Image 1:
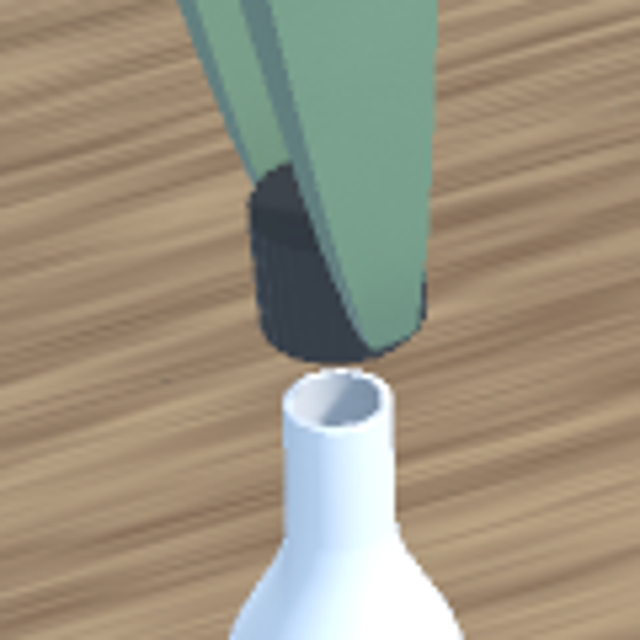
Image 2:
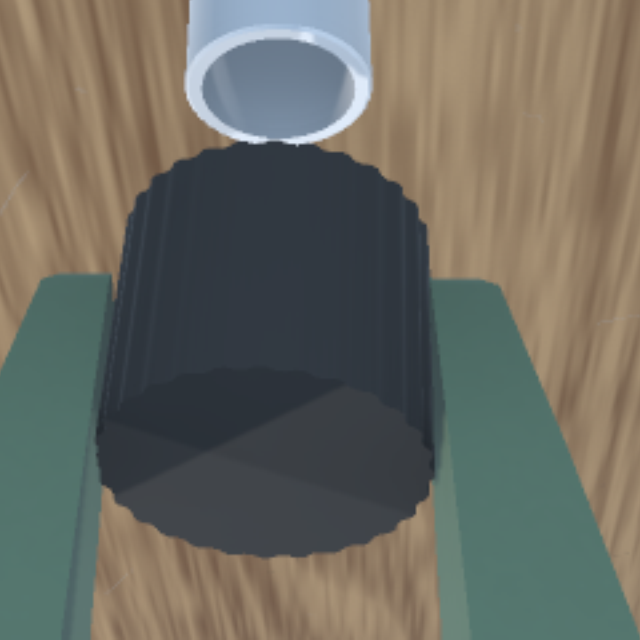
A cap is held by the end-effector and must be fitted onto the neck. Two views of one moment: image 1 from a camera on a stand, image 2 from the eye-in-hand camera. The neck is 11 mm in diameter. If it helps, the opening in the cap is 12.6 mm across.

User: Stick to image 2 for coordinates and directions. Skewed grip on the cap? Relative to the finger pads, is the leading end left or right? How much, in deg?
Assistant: Right, 2°

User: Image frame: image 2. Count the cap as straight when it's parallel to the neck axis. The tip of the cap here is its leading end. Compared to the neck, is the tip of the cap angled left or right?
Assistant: Right.

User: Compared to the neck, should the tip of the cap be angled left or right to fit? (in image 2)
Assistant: Left.

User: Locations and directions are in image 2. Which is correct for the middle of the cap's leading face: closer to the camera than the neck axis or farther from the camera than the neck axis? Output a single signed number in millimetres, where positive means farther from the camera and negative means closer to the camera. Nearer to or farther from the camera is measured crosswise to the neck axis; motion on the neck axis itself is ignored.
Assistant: 0.8

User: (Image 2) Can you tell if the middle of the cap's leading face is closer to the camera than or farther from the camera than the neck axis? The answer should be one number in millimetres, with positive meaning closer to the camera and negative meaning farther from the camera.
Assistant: -0.8

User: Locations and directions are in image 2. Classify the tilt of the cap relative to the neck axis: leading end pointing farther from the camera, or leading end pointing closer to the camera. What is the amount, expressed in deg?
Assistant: Farther, 4°

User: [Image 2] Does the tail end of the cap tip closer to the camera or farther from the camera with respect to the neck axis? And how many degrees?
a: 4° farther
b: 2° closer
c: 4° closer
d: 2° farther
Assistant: c
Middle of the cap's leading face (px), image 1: [343, 312]
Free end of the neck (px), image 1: [337, 399]
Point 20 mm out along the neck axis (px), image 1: [332, 233]
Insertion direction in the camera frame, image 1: [0.15, 0.74, 0.66]
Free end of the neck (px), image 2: [278, 90]
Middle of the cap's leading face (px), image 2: [276, 244]
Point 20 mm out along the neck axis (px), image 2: [276, 391]
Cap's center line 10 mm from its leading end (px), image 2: [267, 398]
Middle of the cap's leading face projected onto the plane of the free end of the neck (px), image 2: [277, 99]
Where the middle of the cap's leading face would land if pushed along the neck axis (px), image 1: [345, 397]
